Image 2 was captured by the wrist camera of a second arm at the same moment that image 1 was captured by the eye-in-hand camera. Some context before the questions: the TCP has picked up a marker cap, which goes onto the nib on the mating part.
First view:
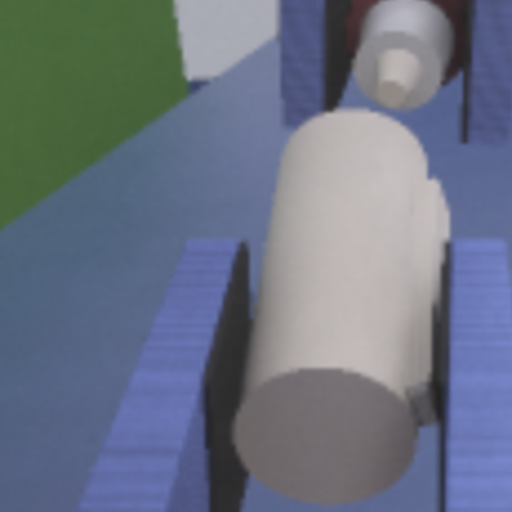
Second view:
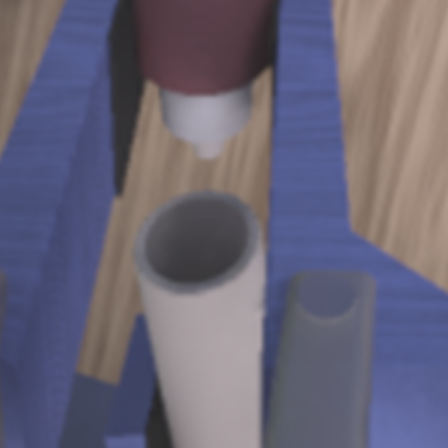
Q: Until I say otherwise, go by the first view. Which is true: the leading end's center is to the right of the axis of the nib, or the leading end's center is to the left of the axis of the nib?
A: left
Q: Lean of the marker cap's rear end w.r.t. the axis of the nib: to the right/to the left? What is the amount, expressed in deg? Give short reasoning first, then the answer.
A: Leading end at (354, 169)
30 mm back along its center line: (334, 357)
If it were straight, that would be at (302, 339)
The difference has a component of 35.3 px to the right
At about 10.41 px/mm, that's 35.3 / 10.41 = 3.4 mm
Its rear end leans asin(3.4 / 30) = 7° that way, so its leading end points to the left
Final answer: right, 7°
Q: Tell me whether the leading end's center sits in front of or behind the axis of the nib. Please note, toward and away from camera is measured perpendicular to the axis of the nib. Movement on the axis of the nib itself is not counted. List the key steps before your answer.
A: The first view: leading end at (354, 169), nib at (391, 94)
The second view: leading end at (196, 239), nib at (207, 148)
Let g be the gap along the axis, d the offset away from the first view's camera, and s the offset to the right in the first view
s ≈ -1.6 mm
In the first view it looks 9.2 mm out along the axis: 0.51 g + 0.86 d + 0.01 s = 9.2
In the second view it looks 11.0 mm out along the axis: 0.75 g - 0.66 d - 0.09 s = 11.0
Solving: g = 15.7 mm, d = 1.4 mm
Final answer: behind
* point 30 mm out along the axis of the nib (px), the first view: (349, 237)
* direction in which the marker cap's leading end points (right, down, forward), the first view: [0.01, -0.46, 0.89]
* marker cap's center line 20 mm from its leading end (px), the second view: (215, 343)
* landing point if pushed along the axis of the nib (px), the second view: (193, 142)
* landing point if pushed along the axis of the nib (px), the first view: (375, 99)
